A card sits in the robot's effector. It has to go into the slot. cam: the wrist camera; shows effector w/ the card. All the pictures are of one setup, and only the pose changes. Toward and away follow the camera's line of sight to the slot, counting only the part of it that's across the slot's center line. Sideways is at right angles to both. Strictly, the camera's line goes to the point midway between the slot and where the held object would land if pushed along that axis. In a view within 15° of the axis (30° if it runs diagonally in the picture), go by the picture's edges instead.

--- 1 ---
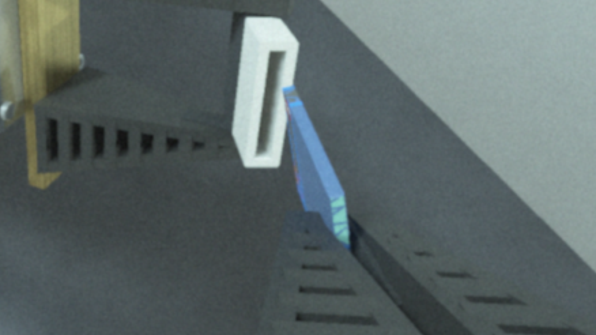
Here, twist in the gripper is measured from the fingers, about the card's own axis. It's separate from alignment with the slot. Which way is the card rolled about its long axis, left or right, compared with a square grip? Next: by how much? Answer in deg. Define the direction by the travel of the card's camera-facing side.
16 degrees left

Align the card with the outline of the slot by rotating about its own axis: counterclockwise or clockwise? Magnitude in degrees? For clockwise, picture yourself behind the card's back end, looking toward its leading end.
16 degrees clockwise

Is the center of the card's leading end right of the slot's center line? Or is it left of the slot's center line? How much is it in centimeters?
0.14 cm right

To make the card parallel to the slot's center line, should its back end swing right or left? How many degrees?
4 degrees right
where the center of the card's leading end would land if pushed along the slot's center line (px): (279, 109)

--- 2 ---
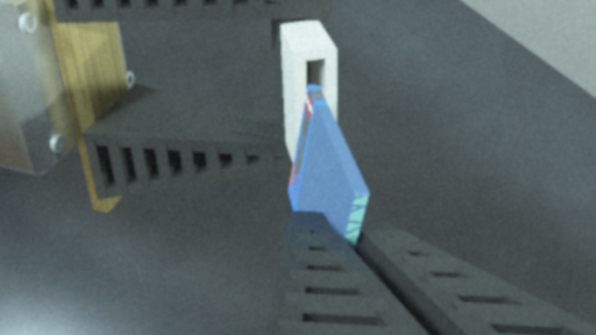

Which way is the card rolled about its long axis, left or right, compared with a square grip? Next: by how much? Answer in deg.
0 degrees

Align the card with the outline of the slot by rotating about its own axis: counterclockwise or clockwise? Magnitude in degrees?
10 degrees counterclockwise

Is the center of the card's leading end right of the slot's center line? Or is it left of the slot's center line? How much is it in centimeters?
0.40 cm left

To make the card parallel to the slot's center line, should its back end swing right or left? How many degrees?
1 degree right
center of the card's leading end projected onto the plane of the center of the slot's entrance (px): (298, 129)

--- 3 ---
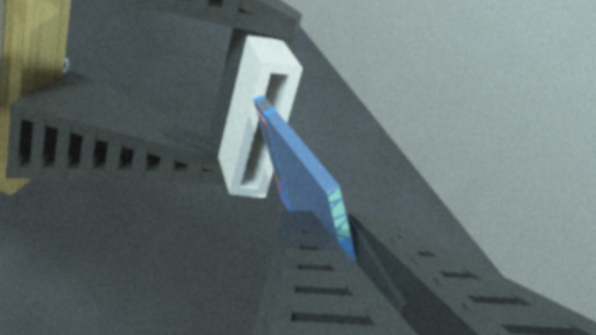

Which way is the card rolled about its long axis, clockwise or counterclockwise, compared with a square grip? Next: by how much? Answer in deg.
21 degrees counterclockwise

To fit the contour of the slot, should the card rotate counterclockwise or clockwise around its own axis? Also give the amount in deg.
27 degrees clockwise

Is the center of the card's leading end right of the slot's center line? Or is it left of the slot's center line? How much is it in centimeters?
0.02 cm right

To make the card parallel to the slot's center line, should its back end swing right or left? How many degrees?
6 degrees left
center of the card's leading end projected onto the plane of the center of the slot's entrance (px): (269, 142)
